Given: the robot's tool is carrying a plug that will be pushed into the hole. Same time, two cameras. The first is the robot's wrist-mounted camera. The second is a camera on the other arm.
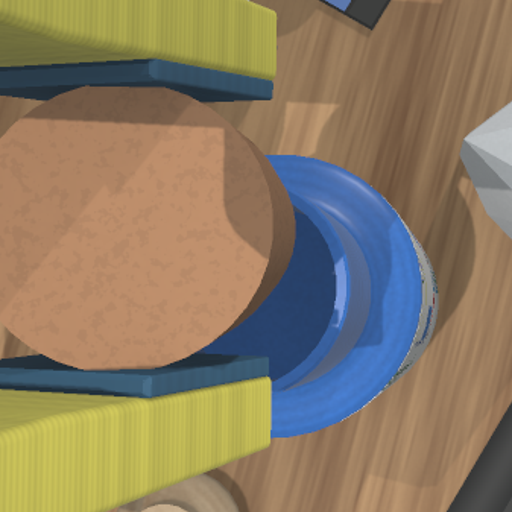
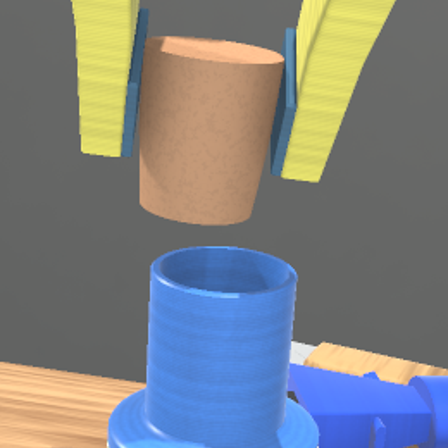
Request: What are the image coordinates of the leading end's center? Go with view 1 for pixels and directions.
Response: [199, 230]

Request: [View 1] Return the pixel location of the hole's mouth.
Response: [231, 288]

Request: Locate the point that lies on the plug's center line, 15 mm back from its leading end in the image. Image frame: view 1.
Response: [165, 228]

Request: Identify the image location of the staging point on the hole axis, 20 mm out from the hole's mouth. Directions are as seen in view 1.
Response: [193, 283]

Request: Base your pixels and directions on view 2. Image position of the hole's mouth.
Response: [224, 269]

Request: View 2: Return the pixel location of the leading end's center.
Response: [195, 207]

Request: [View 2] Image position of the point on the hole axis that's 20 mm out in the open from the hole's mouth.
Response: [230, 168]

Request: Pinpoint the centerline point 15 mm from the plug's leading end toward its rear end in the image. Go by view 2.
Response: [204, 129]

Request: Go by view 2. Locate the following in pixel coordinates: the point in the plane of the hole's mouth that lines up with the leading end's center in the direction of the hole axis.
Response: [192, 269]

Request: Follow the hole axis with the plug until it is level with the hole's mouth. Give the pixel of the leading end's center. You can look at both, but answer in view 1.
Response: [223, 238]

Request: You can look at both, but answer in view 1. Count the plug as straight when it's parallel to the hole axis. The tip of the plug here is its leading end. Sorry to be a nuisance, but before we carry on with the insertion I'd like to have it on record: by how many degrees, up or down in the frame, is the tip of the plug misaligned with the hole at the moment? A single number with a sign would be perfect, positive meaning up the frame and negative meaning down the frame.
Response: +3°

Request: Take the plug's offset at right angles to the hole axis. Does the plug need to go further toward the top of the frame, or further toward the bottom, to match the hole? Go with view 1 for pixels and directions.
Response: Further toward the bottom

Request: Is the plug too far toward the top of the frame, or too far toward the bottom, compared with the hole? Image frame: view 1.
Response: Too far toward the top

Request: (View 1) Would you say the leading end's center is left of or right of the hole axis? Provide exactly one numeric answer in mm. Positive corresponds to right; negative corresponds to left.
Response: -1

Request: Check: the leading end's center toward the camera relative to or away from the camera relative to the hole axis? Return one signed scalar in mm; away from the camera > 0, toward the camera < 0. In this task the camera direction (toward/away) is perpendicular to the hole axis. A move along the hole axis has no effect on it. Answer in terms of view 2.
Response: -1

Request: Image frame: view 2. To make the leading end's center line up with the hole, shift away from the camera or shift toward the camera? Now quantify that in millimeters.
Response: 1 mm away
